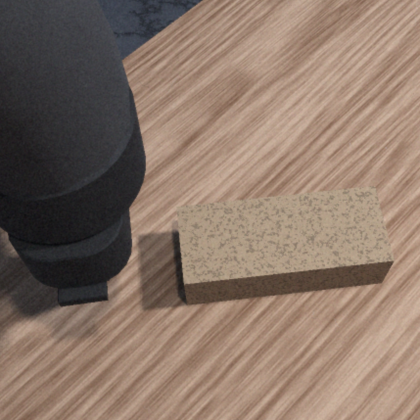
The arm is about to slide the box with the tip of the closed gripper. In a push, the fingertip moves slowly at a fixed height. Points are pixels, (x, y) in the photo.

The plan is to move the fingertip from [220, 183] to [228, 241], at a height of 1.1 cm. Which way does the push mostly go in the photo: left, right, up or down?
down

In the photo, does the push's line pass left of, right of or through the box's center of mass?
Left of it

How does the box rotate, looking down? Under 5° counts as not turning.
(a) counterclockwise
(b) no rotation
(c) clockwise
a
